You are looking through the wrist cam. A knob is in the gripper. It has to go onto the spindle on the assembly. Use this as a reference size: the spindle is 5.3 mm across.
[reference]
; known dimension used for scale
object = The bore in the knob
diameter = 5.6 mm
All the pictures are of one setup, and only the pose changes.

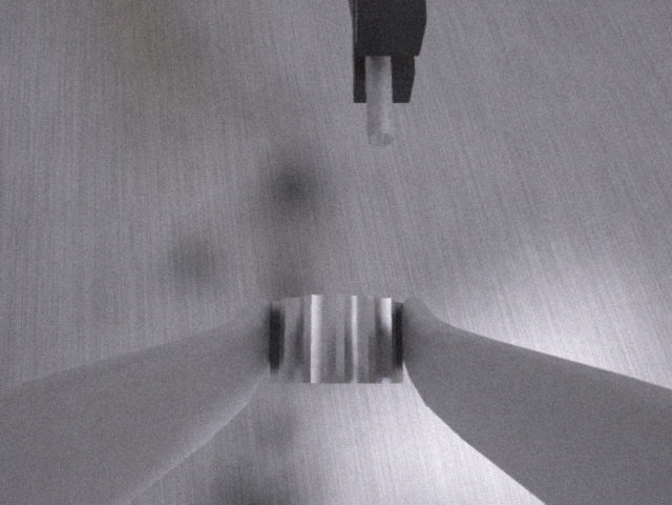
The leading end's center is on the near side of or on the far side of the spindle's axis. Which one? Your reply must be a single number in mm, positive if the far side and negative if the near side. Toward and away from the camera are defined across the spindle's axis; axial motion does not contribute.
31
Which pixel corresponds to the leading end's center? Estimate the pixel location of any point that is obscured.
(335, 304)
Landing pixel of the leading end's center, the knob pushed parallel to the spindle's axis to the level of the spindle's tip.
(335, 206)

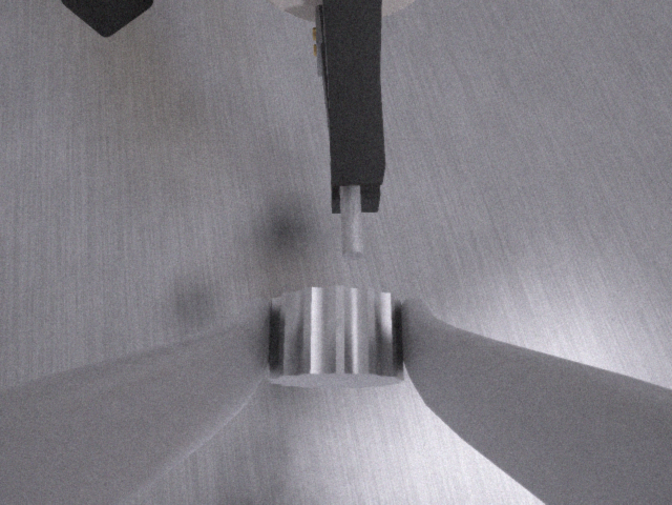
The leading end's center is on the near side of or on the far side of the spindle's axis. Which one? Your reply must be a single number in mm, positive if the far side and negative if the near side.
-1
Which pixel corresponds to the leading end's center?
(335, 303)
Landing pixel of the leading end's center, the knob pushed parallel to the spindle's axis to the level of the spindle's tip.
(334, 255)

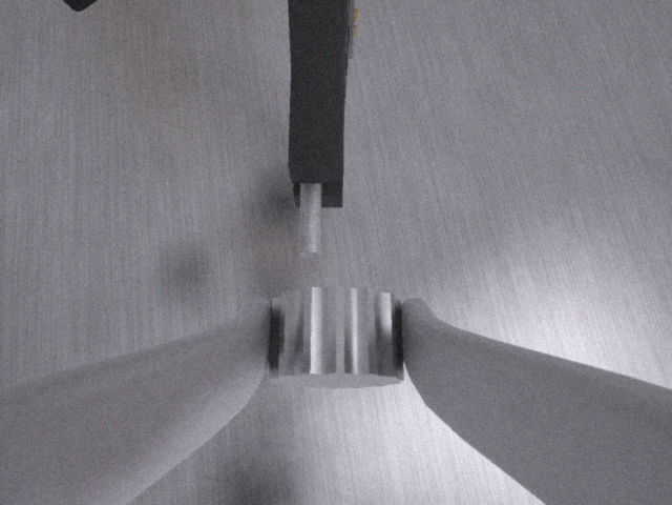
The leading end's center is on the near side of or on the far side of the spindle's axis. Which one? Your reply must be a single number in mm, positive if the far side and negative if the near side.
-1
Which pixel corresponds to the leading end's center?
(335, 303)
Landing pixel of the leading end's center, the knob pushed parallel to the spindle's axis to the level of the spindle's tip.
(336, 254)

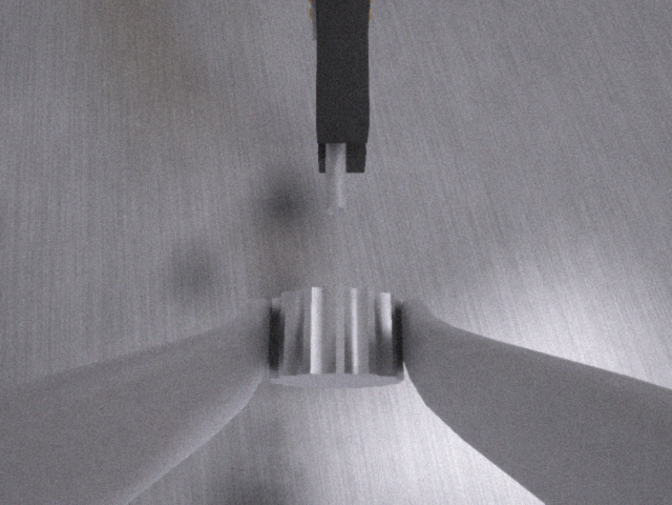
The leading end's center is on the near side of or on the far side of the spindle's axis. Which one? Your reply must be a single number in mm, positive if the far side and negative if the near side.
0
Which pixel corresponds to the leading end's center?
(335, 303)
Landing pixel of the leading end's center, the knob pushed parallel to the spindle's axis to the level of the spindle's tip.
(335, 211)

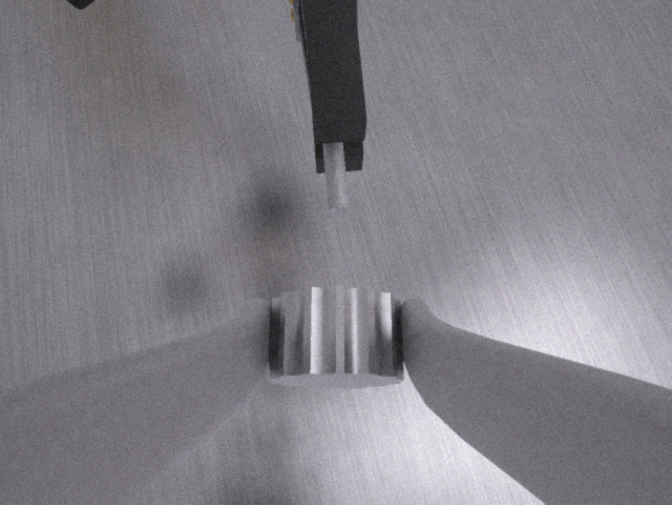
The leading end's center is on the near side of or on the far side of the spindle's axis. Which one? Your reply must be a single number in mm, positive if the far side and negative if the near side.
1
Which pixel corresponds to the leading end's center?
(335, 303)
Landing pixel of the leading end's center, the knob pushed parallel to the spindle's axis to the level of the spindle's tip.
(328, 213)

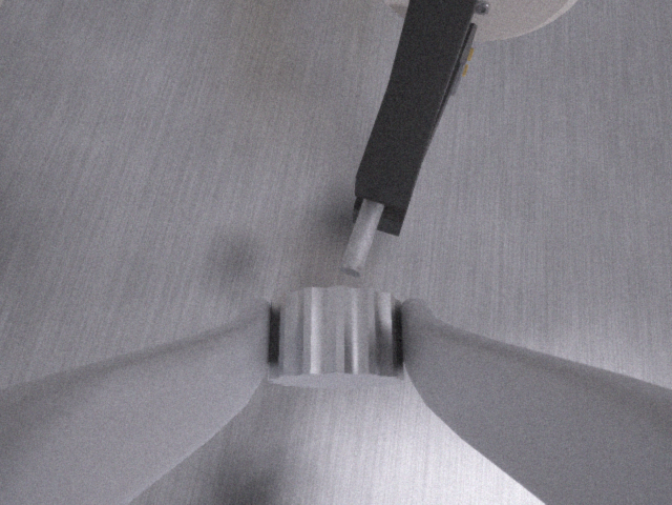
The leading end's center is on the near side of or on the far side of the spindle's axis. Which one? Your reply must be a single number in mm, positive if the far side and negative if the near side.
4
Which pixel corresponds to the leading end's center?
(335, 303)
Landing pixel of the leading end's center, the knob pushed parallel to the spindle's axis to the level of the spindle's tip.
(345, 276)

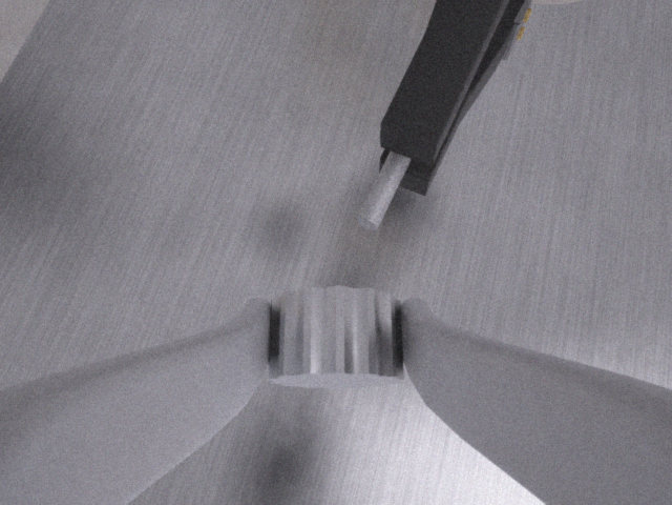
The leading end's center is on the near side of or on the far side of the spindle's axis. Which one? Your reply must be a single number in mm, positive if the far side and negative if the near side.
11
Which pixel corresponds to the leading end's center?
(335, 303)
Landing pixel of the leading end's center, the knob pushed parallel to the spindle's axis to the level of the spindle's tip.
(366, 240)

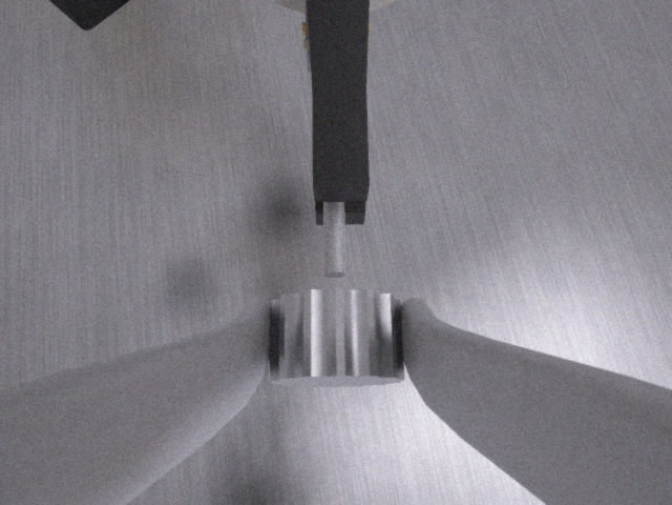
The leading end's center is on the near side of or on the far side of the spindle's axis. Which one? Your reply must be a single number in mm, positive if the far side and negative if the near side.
0
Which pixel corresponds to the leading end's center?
(335, 304)
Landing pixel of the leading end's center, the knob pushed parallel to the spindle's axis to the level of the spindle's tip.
(334, 275)
